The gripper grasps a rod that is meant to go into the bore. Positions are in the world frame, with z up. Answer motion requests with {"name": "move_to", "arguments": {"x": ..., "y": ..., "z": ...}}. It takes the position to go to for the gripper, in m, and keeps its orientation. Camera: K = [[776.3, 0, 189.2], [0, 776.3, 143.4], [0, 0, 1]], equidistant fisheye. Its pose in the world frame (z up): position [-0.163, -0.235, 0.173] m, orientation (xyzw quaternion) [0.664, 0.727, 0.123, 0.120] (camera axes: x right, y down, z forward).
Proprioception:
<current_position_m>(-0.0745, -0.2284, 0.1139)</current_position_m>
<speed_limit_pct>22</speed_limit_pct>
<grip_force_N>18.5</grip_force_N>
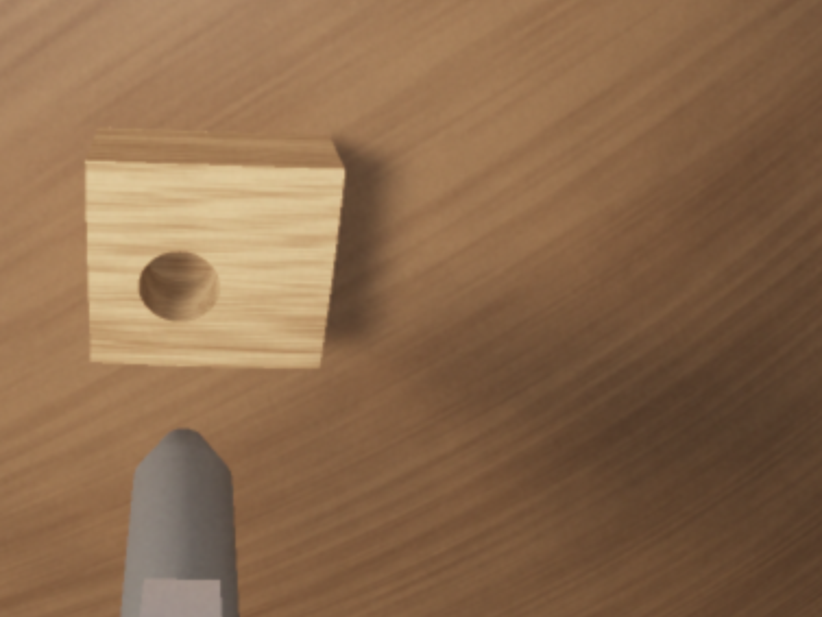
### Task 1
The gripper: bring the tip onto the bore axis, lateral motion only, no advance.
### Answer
{"name": "move_to", "arguments": {"x": -0.0744, "y": -0.2303, "z": 0.1139}}

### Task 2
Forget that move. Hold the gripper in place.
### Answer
{"name": "move_to", "arguments": {"x": -0.0745, "y": -0.2284, "z": 0.1139}}

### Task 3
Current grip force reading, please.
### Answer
18.5 N
